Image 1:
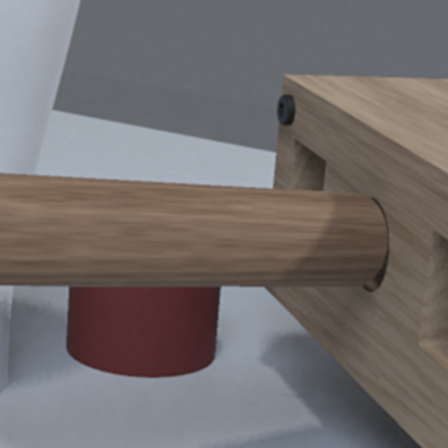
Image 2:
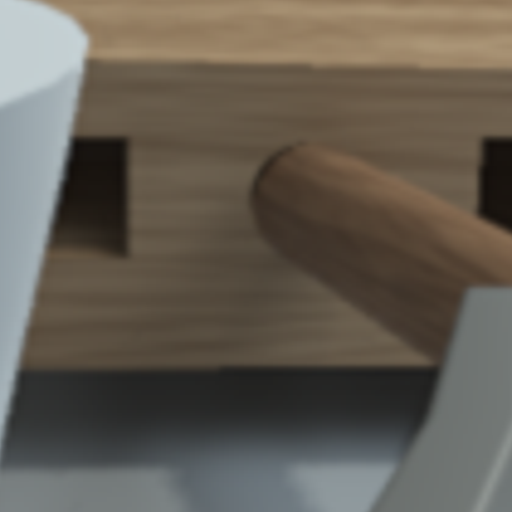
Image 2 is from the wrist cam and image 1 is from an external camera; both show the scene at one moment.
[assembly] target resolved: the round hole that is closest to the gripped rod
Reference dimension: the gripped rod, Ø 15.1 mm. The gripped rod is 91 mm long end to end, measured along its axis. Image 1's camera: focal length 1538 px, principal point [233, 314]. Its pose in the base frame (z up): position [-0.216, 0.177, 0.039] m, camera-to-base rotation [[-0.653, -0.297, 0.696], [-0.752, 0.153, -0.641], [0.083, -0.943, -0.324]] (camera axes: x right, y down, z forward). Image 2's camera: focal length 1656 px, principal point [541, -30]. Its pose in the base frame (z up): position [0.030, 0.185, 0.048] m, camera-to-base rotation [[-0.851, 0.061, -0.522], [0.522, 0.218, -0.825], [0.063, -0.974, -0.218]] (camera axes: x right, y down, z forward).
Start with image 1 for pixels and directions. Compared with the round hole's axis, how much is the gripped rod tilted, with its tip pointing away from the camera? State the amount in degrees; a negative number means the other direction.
+22
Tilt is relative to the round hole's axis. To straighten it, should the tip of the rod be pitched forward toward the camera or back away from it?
The tip should be pitched forward toward the camera.
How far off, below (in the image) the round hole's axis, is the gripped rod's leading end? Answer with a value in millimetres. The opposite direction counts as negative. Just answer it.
-0.7
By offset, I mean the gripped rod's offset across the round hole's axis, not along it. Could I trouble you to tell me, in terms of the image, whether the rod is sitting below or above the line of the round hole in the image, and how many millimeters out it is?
Above, 0.7 mm
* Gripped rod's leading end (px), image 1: [354, 240]
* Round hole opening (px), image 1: [370, 244]
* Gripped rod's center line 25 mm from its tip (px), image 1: [234, 236]
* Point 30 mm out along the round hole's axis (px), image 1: [191, 246]
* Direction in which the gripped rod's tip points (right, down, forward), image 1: [0.77, -0.01, 0.64]
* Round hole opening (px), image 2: [308, 200]
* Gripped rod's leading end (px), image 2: [310, 202]
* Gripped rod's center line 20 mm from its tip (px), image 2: [371, 238]
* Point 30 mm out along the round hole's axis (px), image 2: [309, 296]
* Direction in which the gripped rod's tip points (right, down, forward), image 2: [-0.48, -0.09, 0.87]
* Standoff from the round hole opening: 2.9 mm
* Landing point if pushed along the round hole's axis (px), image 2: [310, 194]
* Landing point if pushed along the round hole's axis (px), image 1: [371, 240]
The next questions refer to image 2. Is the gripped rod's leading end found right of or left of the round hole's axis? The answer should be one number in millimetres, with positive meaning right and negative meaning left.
+0.2
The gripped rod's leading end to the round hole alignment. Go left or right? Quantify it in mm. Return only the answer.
0.2 mm left
